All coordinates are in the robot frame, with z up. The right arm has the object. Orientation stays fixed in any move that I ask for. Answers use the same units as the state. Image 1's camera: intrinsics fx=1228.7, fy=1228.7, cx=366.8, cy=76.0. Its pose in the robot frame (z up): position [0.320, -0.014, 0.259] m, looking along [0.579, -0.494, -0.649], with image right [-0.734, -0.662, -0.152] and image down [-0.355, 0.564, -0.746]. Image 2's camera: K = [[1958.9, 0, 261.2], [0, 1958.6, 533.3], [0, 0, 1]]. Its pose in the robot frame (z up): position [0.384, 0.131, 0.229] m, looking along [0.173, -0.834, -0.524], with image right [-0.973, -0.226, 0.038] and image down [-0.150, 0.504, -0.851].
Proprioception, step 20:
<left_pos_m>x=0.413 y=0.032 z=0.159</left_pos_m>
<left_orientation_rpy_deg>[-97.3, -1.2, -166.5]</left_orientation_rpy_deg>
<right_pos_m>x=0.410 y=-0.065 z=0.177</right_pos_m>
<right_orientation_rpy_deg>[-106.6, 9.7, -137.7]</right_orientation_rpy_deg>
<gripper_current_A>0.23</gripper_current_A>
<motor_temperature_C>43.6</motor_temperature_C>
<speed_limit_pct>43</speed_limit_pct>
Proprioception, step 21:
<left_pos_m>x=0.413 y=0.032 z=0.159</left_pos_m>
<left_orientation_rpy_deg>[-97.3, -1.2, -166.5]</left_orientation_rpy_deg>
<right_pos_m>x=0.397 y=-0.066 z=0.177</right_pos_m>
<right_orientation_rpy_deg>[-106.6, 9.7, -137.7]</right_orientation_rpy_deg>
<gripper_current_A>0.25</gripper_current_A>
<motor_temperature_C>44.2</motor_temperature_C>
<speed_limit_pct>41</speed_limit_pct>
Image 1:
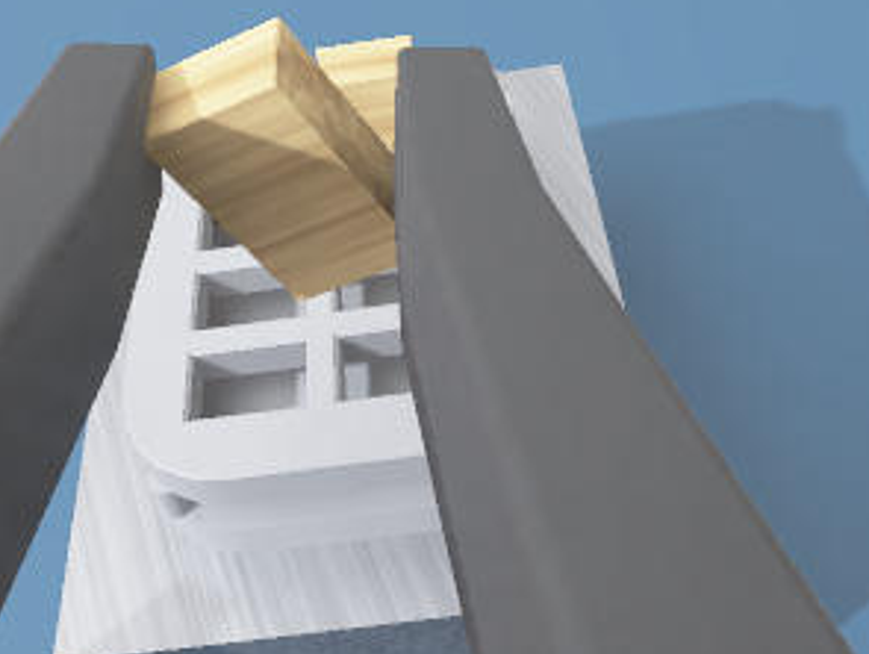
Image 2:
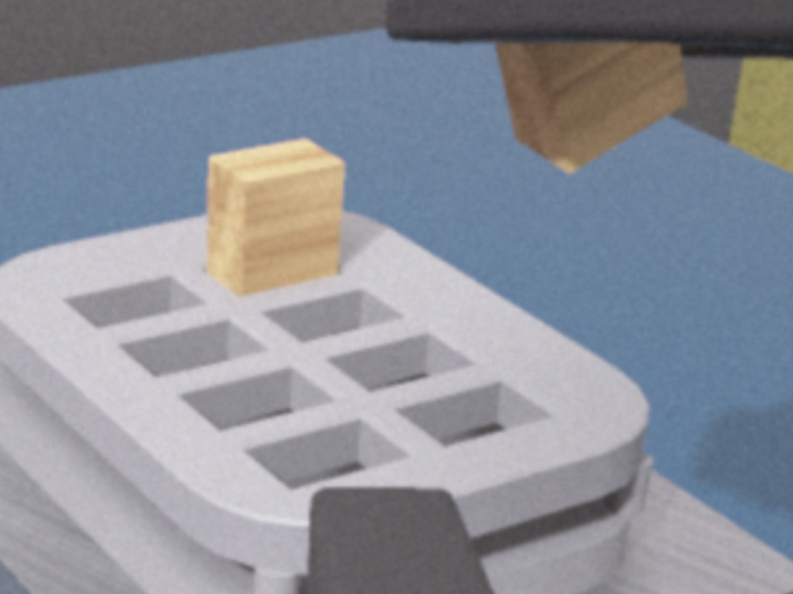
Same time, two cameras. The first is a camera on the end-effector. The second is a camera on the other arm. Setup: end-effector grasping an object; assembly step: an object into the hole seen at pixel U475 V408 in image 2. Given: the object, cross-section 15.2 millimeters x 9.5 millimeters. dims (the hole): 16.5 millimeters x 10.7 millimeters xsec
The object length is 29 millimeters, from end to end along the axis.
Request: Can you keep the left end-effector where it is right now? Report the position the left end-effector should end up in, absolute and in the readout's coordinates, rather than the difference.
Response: x=0.413 y=0.032 z=0.159
